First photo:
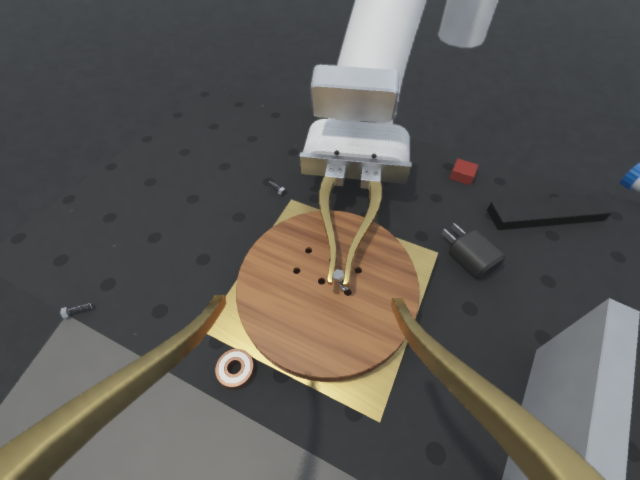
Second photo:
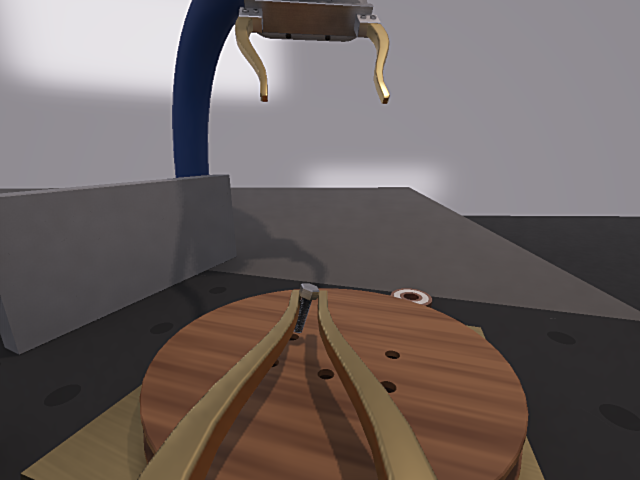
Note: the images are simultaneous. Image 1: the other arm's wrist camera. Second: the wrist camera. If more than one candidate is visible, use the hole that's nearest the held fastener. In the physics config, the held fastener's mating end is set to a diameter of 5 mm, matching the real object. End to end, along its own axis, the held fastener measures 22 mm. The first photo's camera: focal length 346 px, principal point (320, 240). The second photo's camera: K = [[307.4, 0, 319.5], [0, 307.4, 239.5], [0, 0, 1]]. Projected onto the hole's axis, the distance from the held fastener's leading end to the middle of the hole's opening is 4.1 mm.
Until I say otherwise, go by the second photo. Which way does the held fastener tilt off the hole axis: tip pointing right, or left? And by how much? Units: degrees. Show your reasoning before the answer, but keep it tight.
Tip at (296, 330)
20 mm back along its center line: (309, 290)
If it were straight, that would be at (296, 288)
The difference has a component of 12.7 px right
At about 2.27 px/mm, that's 12.7 / 2.27 = 5.6 mm
Its rear end leans asin(5.6 / 20) = 16° that way, so its tip points left
Answer: 16 deg left

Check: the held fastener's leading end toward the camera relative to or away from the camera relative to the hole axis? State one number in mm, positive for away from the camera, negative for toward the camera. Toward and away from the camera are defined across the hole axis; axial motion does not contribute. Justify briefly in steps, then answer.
The second photo: tip at (296, 330), hole at (292, 336)
The first photo: tip at (345, 287), hole at (347, 292)
Let g be the gap along the axis, d the offset away from the second photo's camera, and s the offset to the right in the second photo
s ≈ 2.2 mm
In the second photo it looks 2.7 mm out along the axis: 0.88 g + 0.48 d = 2.7
In the first photo it looks 3.2 mm out along the axis: 0.42 g - 0.9 d - 0.07 s = 3.2
Solving: g = 4.1 mm, d = -1.8 mm
Answer: -1.8
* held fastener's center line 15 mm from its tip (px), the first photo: (340, 278)
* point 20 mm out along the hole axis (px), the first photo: (349, 280)
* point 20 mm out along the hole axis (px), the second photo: (291, 295)
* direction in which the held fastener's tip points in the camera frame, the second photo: [-0.29, 0.94, 0.19]
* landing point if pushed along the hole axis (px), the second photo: (296, 338)
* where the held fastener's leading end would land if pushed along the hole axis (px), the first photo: (345, 289)
